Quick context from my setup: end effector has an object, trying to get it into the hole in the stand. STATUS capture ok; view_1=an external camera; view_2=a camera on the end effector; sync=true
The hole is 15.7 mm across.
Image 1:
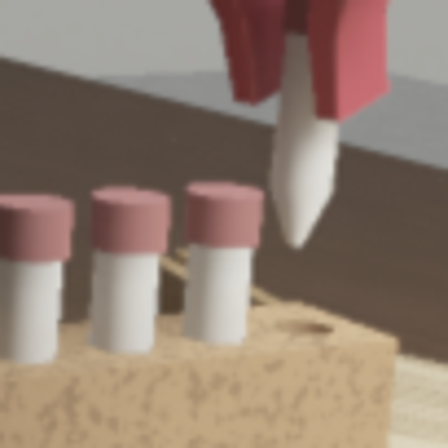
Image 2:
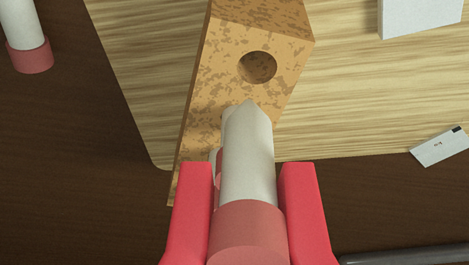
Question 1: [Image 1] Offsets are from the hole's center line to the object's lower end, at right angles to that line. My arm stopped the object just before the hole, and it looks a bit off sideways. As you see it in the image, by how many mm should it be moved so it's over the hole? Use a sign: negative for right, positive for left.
-4 mm
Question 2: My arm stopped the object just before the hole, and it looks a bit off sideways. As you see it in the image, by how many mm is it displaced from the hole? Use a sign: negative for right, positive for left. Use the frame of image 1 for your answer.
+4 mm
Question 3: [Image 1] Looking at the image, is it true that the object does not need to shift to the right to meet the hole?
No
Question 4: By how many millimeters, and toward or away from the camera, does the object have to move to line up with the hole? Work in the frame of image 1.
2 mm toward the camera.
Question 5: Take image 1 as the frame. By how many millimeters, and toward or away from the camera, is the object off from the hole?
2 mm away from the camera.
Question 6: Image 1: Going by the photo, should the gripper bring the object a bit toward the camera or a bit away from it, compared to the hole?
A bit toward the camera, 2 mm.
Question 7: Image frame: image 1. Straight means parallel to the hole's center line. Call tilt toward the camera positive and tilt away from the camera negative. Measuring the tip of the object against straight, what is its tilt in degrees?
+5.3°
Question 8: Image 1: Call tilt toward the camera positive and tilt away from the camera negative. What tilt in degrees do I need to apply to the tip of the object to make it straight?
-5.3°
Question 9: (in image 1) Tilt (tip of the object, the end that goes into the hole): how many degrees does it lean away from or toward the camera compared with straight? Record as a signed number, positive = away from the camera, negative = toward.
-5.3°
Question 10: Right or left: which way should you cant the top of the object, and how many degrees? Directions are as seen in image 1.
Left, 1.8 degrees
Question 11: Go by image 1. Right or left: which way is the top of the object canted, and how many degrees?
Right, 1.8 degrees
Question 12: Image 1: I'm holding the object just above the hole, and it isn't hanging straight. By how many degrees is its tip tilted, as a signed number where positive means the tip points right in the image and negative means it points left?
-1.8°
